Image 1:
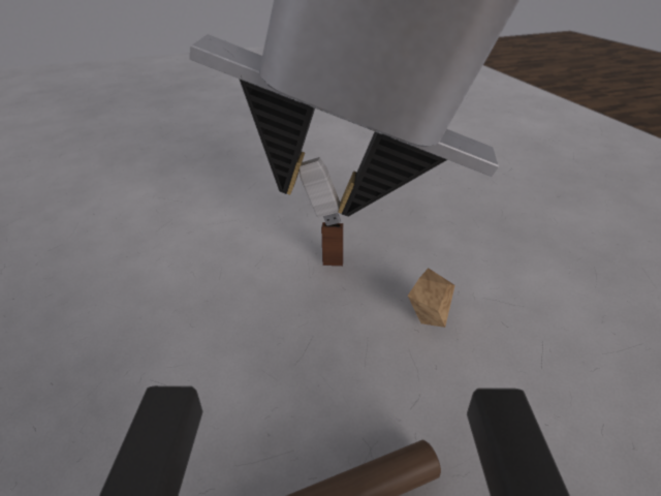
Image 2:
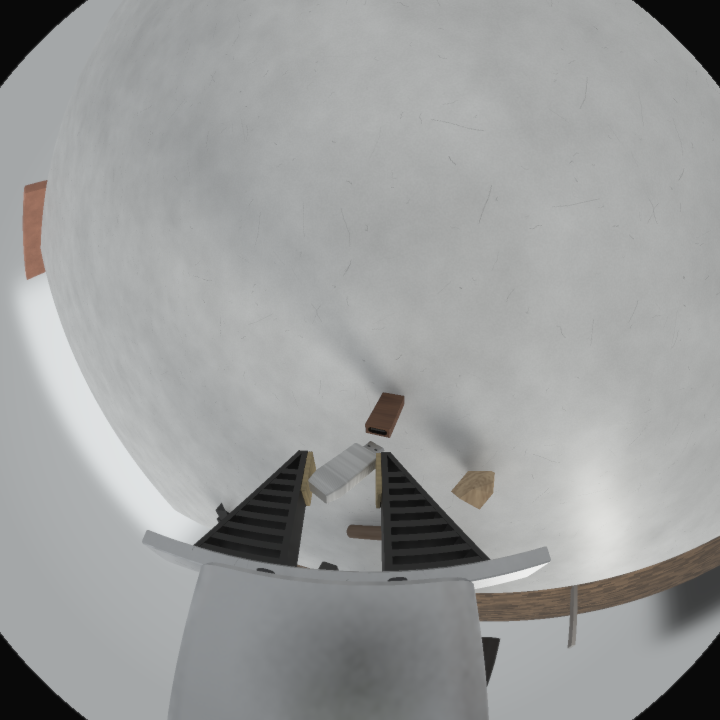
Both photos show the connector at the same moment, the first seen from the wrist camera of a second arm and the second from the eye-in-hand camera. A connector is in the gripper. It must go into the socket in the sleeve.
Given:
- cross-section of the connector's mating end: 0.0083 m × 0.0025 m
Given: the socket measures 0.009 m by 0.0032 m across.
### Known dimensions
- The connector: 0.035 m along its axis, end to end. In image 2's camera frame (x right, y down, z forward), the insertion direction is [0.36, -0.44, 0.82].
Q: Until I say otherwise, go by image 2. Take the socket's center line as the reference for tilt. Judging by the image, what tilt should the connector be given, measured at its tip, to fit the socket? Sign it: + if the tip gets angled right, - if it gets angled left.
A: -20°
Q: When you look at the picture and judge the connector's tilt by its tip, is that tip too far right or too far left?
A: The tip is too far right.
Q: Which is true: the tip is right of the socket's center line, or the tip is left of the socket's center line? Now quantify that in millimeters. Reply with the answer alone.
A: 2.7 mm right
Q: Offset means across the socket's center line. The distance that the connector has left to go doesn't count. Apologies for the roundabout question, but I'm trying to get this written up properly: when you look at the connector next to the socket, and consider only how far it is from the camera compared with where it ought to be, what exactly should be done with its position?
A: Move it closer to the camera
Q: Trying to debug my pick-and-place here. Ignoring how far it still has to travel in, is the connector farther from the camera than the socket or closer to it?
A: Farther
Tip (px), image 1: [334, 223]
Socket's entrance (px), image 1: [332, 225]
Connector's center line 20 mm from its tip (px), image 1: [320, 189]
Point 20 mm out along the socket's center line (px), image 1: [331, 192]
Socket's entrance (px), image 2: [377, 431]
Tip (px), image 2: [377, 446]
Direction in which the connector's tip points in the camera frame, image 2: [0.66, -0.30, 0.69]
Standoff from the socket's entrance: 4.4 mm
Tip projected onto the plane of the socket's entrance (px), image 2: [380, 439]
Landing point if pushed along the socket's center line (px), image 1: [334, 230]
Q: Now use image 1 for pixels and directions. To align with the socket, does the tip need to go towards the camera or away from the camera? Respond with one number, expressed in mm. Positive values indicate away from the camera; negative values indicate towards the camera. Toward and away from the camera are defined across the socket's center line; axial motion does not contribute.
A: +4.8
